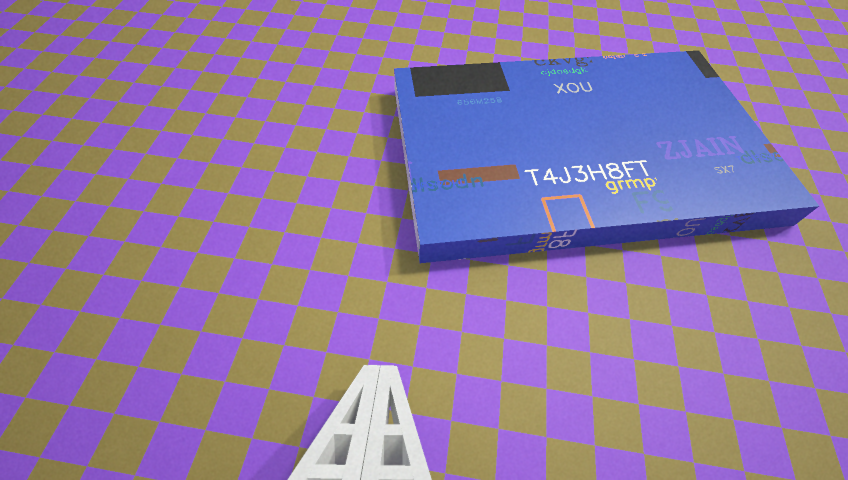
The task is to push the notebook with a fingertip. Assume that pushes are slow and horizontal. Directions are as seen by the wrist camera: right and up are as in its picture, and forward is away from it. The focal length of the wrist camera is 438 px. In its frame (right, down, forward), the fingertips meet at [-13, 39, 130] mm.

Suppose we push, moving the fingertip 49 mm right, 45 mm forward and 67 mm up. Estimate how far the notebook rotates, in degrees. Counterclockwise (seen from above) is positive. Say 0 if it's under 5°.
-15

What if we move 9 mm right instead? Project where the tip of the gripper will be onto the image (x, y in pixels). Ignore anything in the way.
[411, 372]
